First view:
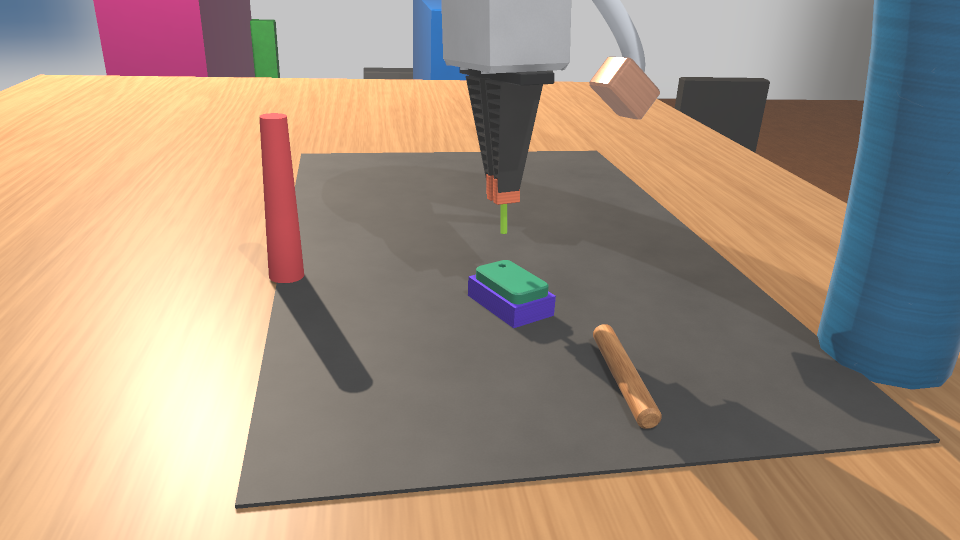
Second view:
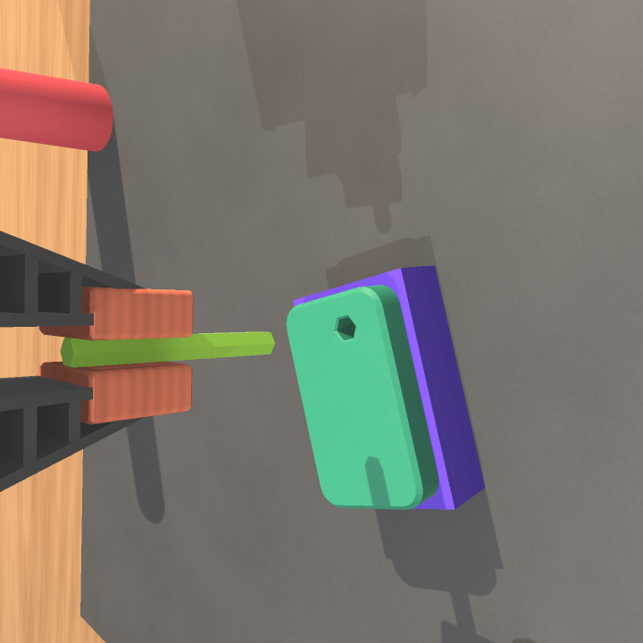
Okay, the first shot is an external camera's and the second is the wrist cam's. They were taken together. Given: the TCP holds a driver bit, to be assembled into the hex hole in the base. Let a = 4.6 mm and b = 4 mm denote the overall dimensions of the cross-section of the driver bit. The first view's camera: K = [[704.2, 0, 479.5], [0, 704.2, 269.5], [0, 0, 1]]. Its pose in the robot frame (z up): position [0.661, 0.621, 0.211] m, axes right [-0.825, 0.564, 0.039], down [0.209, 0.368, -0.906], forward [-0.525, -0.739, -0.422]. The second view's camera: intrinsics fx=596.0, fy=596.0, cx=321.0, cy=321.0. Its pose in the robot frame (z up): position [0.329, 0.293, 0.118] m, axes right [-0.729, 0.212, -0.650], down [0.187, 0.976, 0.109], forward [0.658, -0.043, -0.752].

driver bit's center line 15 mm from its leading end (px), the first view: (503, 210)
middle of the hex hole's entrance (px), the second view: (345, 328)
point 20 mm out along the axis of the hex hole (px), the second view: (277, 341)
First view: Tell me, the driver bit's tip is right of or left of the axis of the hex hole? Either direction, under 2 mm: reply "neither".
neither
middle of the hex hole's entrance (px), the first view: (502, 265)
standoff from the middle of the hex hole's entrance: 22.5 mm
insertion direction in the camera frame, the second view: [0.65, -0.11, 0.75]
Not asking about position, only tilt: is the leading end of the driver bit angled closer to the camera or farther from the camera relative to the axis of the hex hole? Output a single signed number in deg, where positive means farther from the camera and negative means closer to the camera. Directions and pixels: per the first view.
-5
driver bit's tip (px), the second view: (267, 342)
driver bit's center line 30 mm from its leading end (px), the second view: (114, 350)
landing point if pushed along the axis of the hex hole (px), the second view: (344, 328)
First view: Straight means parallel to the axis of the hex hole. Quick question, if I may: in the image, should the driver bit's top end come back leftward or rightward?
It should come back 3° rightward.
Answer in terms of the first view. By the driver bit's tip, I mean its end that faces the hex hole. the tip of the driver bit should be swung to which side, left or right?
left
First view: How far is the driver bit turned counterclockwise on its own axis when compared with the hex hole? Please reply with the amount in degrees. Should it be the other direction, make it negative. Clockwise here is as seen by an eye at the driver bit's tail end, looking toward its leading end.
-13
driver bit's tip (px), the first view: (504, 233)
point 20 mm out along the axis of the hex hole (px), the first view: (504, 237)
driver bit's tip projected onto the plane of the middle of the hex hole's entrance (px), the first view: (502, 265)
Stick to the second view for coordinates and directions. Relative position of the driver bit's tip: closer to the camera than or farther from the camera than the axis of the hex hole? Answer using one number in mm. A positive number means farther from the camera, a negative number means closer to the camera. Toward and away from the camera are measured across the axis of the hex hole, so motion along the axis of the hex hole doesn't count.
0.1
